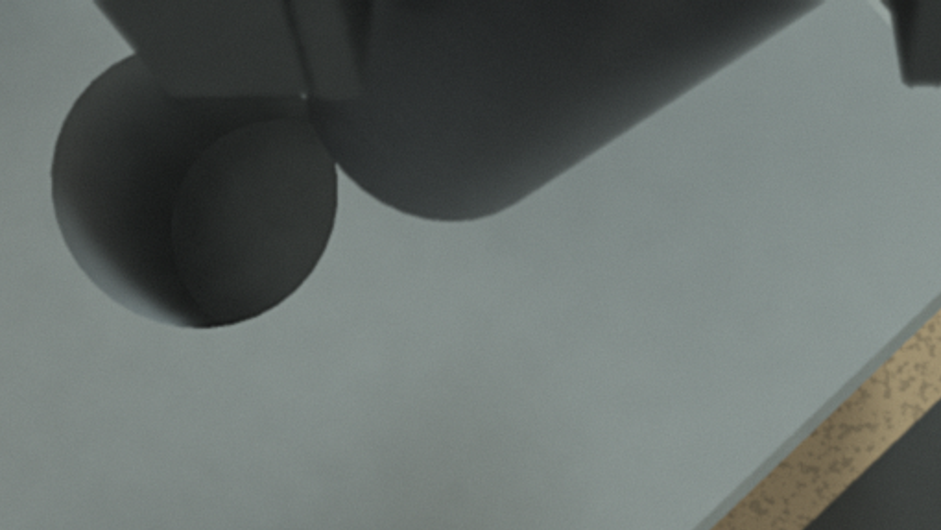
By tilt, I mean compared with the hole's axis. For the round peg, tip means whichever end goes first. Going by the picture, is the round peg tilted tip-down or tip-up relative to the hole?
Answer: tip-down
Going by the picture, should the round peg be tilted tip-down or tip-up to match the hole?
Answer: tip-up
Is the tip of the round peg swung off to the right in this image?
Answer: No.
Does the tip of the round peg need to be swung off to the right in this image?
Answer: Yes.
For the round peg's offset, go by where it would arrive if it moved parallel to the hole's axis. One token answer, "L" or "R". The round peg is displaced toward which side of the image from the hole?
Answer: R
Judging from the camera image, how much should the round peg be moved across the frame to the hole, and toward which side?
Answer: 19.4 mm toward the left
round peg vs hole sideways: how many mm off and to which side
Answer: 19.4 mm, right
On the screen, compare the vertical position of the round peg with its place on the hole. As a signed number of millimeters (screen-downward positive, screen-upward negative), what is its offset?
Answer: -3.0 mm
